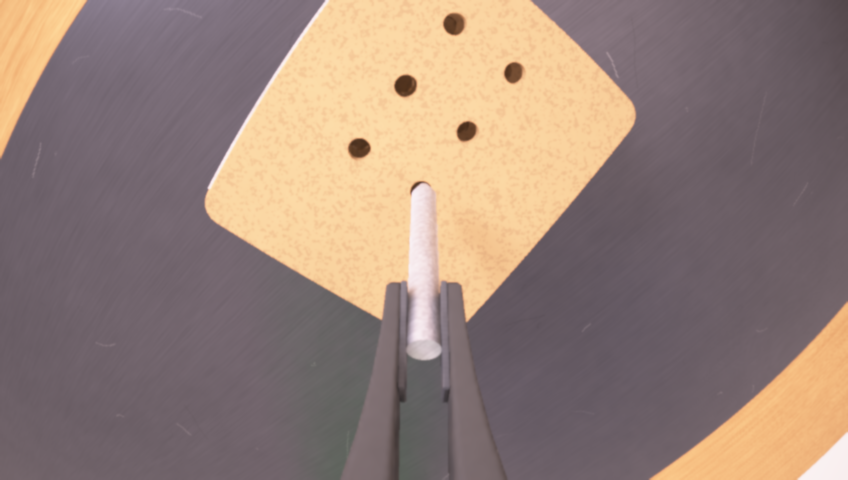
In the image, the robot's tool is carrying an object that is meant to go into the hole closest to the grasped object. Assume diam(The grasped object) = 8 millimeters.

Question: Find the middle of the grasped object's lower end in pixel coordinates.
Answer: (423, 187)
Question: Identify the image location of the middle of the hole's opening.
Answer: (421, 191)
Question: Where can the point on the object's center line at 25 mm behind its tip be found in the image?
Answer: (423, 235)
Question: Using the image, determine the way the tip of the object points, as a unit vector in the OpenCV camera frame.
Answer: [0.00, -0.65, 0.76]
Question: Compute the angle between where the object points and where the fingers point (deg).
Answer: 11
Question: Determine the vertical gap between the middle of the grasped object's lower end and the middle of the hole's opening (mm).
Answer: 11.2
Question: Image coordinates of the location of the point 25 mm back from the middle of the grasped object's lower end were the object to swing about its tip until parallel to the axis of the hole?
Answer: (434, 214)
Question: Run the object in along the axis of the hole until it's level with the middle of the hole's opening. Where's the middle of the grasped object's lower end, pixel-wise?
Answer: (420, 178)
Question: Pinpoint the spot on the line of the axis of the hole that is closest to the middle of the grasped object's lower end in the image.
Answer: (424, 201)
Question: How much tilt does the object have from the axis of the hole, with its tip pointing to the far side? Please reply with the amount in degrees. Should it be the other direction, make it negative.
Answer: -13
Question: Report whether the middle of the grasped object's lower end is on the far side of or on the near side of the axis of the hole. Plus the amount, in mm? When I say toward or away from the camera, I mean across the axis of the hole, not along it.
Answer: 4.8 mm to the near side
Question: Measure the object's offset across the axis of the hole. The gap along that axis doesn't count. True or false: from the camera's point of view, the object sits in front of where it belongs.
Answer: True
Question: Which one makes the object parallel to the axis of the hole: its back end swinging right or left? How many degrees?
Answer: 11° right
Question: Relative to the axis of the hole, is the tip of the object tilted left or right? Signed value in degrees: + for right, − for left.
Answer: +11
